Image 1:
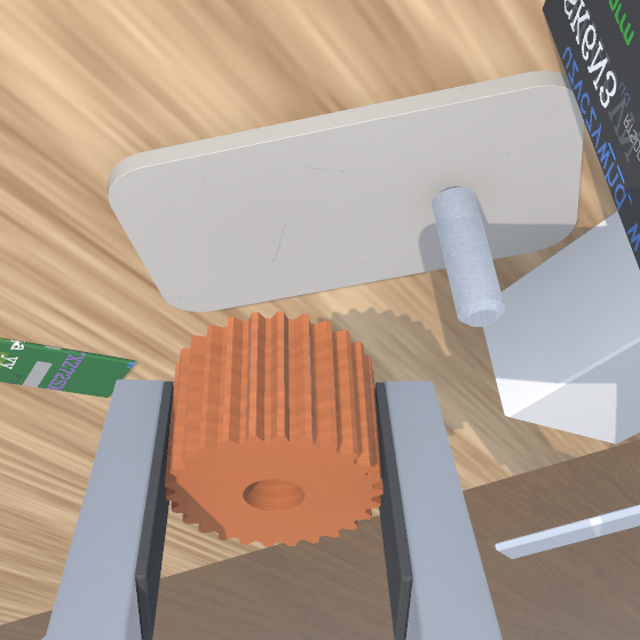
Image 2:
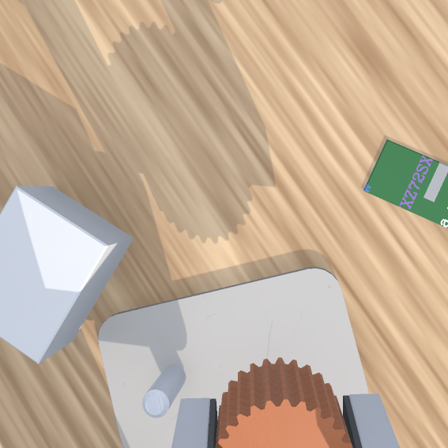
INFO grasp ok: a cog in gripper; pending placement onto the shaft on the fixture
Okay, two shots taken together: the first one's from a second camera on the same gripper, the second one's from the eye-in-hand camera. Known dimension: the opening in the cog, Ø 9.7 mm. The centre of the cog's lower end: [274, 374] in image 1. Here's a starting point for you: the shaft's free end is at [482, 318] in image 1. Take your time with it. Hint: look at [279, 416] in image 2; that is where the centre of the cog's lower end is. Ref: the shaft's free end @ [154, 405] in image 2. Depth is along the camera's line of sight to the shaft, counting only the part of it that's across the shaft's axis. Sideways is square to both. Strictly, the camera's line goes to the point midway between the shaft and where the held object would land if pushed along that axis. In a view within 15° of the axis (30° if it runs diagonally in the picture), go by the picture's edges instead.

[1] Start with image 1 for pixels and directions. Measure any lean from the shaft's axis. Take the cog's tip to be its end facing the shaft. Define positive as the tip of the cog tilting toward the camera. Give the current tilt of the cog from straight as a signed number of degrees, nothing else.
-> -9

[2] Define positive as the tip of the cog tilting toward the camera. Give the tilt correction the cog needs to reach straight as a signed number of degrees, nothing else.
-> 9

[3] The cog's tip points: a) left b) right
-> b

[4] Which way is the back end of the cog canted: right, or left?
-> It's canted left.

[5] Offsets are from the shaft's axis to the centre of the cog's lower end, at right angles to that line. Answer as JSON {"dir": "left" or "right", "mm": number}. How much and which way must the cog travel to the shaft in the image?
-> {"dir": "right", "mm": 37.7}
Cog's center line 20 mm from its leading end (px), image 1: [273, 477]
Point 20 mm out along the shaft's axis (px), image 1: [508, 420]
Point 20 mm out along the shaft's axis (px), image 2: [135, 432]
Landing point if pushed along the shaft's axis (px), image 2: [280, 405]
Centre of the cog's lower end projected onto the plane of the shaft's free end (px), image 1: [270, 334]

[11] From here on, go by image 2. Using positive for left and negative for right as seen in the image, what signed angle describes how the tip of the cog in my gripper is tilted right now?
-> 8°

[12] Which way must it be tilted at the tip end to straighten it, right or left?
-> right
